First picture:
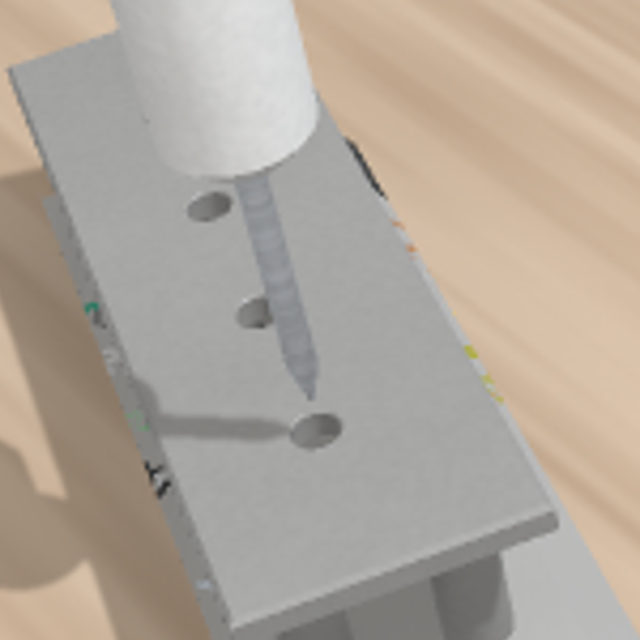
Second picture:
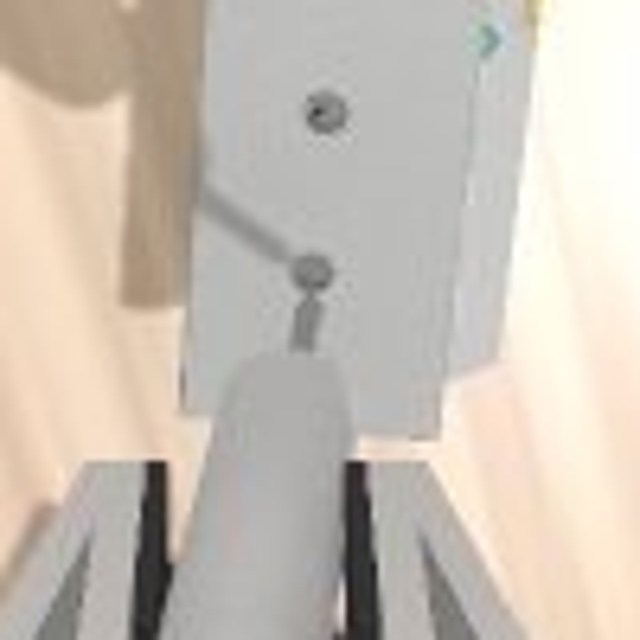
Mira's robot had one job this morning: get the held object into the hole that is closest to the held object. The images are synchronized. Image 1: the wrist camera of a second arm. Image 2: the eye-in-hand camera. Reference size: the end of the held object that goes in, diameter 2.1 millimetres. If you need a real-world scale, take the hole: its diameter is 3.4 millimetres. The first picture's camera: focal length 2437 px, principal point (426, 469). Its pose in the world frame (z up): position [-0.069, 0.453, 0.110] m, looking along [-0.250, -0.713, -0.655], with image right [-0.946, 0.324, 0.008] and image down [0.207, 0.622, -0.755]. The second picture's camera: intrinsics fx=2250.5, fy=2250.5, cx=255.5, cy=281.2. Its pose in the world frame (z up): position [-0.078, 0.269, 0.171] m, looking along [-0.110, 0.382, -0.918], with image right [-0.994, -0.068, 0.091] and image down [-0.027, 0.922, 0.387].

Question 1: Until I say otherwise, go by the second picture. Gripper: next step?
It's lined up and straight, so guide it straight in.
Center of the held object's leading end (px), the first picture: (312, 400)
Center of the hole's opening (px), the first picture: (315, 429)
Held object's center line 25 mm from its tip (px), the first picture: (224, 81)
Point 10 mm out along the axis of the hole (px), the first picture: (284, 314)
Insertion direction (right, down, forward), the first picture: [0.16, 0.71, 0.69]
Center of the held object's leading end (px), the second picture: (312, 293)
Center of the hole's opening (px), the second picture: (312, 273)
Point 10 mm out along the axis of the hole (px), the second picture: (303, 323)
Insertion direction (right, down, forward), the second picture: [0.09, -0.38, 0.92]
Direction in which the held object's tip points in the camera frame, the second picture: [0.09, -0.37, 0.92]
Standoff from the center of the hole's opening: 2.9 mm
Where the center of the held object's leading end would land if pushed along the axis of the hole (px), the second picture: (314, 279)
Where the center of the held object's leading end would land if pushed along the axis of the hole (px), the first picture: (321, 432)

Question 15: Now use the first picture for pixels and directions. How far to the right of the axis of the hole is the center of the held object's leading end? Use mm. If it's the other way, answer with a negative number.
0.3
